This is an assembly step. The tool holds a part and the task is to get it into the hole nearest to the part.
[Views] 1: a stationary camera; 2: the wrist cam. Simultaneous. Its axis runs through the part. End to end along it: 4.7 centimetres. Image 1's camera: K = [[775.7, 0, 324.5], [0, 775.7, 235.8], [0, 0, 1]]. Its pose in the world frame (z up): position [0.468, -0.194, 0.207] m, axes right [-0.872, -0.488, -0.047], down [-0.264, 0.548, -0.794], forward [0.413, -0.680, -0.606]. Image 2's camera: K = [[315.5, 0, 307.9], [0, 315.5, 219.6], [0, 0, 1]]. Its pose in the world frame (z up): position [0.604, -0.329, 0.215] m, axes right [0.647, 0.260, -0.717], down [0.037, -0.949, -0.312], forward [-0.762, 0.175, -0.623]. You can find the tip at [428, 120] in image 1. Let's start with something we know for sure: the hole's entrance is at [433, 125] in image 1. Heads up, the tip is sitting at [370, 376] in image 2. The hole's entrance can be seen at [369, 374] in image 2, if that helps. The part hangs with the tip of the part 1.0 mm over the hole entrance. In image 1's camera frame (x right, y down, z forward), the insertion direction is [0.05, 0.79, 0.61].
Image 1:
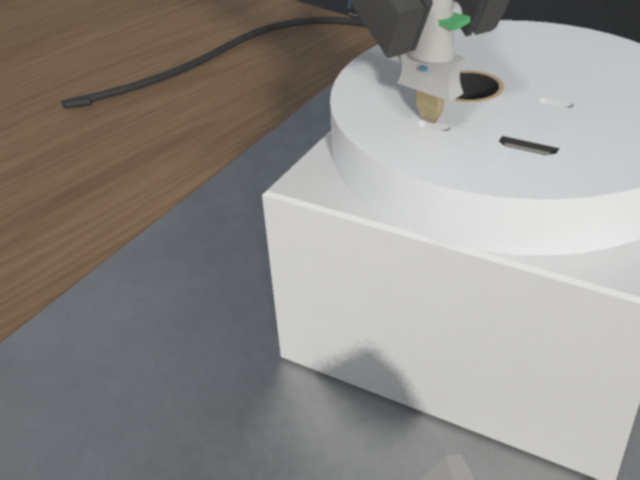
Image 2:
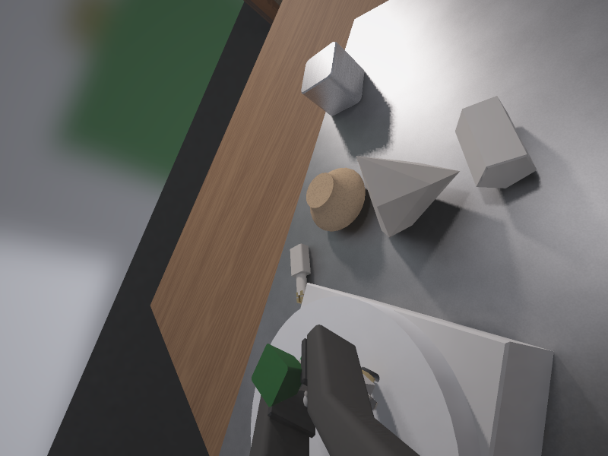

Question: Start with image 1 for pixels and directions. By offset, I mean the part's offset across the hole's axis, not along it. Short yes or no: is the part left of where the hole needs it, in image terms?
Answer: Yes

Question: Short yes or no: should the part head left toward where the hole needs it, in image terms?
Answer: No

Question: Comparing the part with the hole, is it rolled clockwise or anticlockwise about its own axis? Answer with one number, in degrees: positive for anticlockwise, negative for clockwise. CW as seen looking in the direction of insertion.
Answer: -13

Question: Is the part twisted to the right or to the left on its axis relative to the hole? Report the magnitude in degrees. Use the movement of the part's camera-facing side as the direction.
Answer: Left, 13°

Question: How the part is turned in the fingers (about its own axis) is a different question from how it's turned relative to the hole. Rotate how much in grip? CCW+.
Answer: -22°

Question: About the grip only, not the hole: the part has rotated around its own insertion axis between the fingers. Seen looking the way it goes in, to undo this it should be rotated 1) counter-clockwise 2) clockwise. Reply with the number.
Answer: 2

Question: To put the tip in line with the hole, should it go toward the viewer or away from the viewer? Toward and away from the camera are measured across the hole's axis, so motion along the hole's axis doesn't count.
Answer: Toward

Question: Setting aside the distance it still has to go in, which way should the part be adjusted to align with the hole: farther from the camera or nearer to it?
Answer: Nearer

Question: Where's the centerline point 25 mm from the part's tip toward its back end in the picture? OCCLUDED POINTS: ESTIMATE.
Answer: [431, 26]

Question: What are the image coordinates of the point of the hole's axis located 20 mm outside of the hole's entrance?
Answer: [436, 51]

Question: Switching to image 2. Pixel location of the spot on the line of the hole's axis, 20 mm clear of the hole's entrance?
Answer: [333, 374]

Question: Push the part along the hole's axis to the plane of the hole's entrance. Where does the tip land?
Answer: [372, 376]

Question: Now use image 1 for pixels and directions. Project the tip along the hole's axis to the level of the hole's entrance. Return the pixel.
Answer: [428, 124]

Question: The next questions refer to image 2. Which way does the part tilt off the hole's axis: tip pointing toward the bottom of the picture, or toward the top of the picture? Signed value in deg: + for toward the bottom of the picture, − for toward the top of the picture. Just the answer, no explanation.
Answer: 1
